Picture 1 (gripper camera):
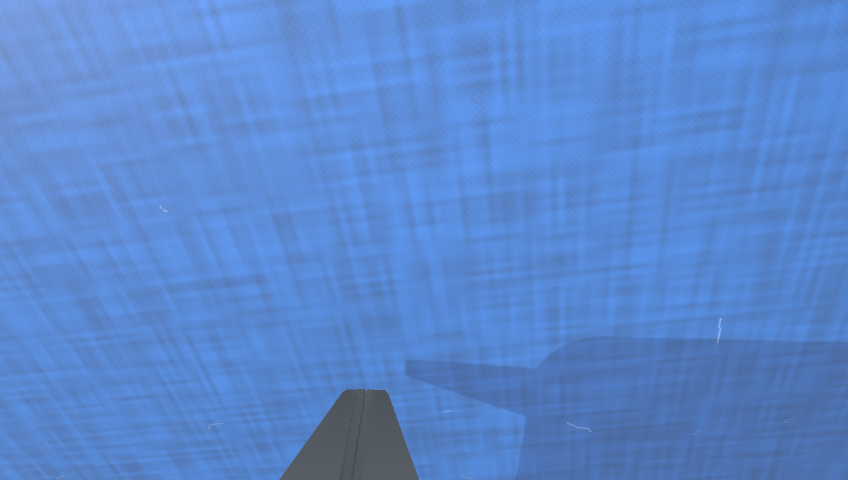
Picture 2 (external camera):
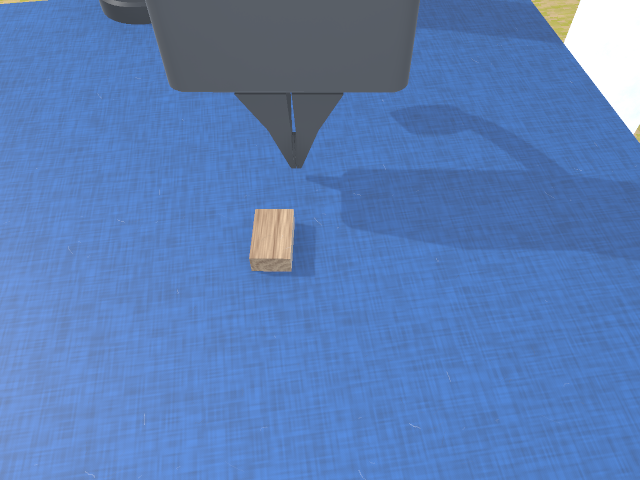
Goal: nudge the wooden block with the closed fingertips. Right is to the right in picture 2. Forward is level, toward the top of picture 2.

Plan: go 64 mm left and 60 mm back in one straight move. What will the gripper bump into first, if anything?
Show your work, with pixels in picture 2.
Path of the gripper's tip: (296, 166) to (190, 234)
Height above the table: 9 mm to 9 mm
Nothing is in the way.
Answer: Nothing
